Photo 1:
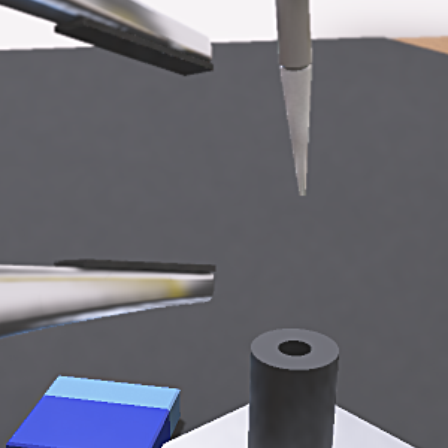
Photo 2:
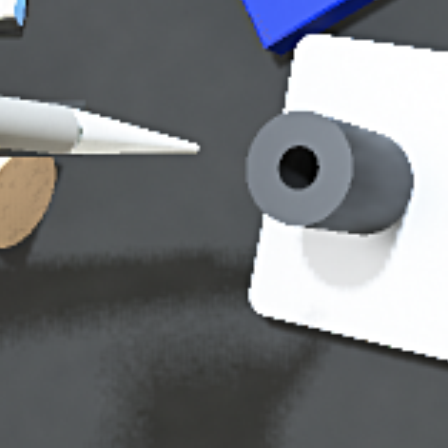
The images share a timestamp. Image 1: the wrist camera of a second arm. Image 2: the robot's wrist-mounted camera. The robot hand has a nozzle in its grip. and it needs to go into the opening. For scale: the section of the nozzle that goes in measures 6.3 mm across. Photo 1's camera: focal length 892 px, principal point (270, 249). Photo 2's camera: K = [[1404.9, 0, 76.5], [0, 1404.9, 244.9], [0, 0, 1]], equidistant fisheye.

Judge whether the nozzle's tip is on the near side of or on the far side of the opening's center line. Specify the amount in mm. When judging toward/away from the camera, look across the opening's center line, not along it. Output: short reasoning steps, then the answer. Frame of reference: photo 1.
Photo 1: tip at (302, 194), opening at (294, 348)
Photo 2: tip at (195, 148), opening at (298, 167)
Let g be the gap along the axis, d the offset away from photo 1's camera, and s the offset to the right in photo 1
s ≈ 0.0 mm
In photo 1 it looks 32.4 mm out along the axis: 0.89 g + 0.46 d = 32.4
In photo 2 it looks 15.7 mm out along the axis: 0.41 g - 0.64 d - 0.65 s = 15.7
Solving: g = 36.9 mm, d = -0.9 mm
So: 0.9 mm to the near side

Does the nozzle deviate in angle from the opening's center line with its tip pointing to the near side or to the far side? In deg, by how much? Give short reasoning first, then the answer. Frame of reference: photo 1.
If it were straight, the nozzle would be seen about 72° from end-on
It's seen about 63° from end-on
Its rear end leans 72 - 63 = 9° to the near side, so its tip points to the far side
So: 9 degrees to the far side

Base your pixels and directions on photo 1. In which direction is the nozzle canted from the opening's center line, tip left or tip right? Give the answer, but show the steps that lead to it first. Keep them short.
Tip at (302, 194)
30 mm back along its center line: (295, 57)
If it were straight, that would be at (309, 51)
The difference has a component of 13.9 px left
At about 5.06 px/mm, that's 13.9 / 5.06 = 2.7 mm
Its rear end leans asin(2.7 / 30) = 5° that way, so its tip points right
So: right
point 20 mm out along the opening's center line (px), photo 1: (298, 267)
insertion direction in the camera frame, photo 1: [-0.03, 0.93, 0.36]
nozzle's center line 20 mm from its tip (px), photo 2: (106, 136)
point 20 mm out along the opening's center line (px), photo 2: (248, 156)
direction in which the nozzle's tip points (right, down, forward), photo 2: [0.68, 0.03, 0.73]
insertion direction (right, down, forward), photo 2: [0.54, 0.04, 0.84]
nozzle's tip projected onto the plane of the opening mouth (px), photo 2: (295, 170)
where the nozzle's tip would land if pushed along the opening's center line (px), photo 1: (294, 349)

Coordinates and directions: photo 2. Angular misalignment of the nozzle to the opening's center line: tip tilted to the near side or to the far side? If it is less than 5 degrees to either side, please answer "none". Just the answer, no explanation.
near side
